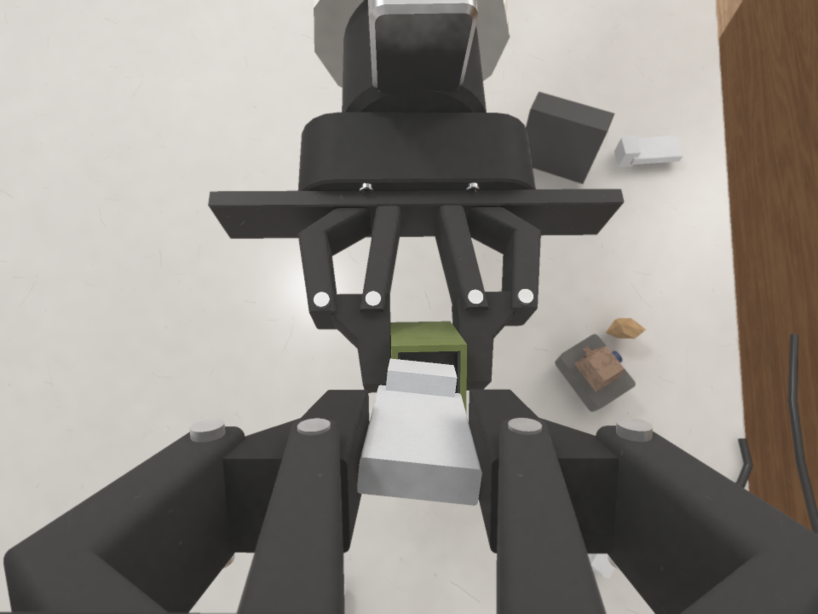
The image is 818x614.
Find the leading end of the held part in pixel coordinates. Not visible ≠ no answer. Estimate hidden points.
(418, 391)
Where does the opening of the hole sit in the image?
(429, 381)
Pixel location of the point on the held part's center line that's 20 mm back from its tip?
(418, 425)
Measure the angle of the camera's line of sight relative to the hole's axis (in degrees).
19.0
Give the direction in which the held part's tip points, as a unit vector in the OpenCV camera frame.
[0.02, -0.16, 0.99]
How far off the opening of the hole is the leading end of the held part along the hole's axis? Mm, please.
12.0 mm
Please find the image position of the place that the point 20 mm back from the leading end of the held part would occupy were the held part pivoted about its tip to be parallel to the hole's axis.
(425, 424)
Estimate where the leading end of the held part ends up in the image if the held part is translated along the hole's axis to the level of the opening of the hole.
(415, 376)
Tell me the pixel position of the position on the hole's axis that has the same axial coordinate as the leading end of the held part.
(433, 397)
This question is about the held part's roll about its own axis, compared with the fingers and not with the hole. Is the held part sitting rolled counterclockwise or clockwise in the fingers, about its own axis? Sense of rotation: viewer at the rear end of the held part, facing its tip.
Clockwise
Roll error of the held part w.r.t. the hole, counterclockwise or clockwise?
Clockwise
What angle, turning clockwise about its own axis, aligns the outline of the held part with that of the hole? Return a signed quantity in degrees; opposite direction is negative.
-6.5
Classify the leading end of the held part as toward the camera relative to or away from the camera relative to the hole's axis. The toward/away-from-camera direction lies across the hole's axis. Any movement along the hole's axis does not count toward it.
Toward
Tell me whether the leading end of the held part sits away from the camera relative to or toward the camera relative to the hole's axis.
Toward
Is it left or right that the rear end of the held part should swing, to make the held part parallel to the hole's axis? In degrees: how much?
3.6° right
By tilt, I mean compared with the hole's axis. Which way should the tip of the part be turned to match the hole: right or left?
Left
